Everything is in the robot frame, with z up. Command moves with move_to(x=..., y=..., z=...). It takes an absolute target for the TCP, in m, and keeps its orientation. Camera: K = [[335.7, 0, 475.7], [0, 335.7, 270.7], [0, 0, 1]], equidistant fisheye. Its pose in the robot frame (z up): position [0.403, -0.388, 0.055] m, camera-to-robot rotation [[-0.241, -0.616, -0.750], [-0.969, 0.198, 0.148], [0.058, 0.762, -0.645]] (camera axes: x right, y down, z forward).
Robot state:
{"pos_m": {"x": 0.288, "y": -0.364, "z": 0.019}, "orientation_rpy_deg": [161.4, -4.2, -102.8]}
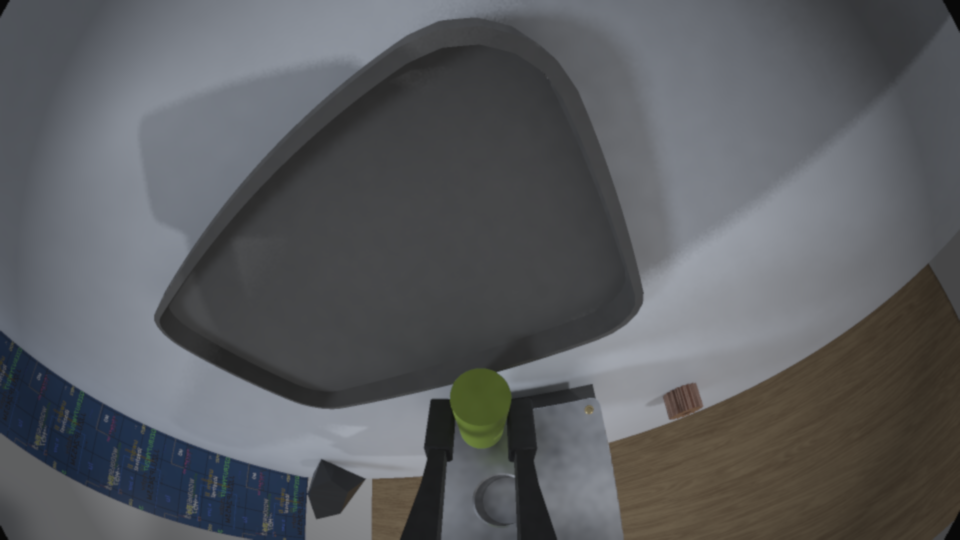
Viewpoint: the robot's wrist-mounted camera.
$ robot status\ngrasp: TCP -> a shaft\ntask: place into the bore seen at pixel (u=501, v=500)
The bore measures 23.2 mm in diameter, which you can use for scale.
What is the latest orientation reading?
[161.4, -4.2, -102.8]
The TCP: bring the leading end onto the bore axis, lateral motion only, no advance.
move_to(x=0.288, y=-0.368, z=0.051)
